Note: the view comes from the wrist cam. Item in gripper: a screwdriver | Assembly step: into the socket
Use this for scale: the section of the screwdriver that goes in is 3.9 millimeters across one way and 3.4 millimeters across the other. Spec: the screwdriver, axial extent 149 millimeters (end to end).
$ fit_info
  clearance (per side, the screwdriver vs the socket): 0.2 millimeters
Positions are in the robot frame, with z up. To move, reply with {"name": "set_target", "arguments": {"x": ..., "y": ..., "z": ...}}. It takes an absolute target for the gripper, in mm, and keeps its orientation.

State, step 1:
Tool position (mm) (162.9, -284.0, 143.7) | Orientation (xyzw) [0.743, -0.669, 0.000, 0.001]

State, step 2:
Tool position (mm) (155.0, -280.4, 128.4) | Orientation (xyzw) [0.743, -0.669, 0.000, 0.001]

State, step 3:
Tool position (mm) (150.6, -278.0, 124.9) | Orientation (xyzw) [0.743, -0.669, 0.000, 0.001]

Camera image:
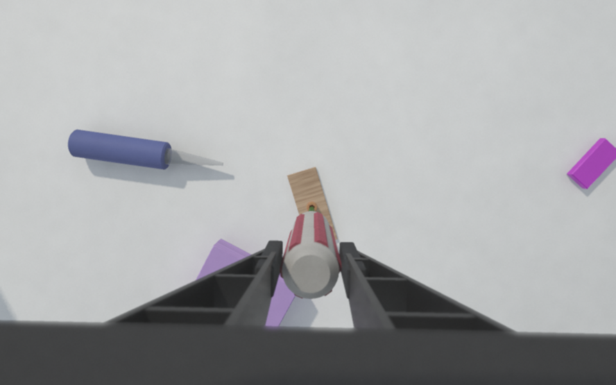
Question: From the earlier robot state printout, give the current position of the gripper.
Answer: (150.6, -278.0, 124.9)
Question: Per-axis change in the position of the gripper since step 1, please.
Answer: (-12.3, 6.0, -18.8)
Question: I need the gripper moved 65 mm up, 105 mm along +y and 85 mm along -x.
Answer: {"name": "set_target", "arguments": {"x": 65.6, "y": -173.0, "z": 189.9}}
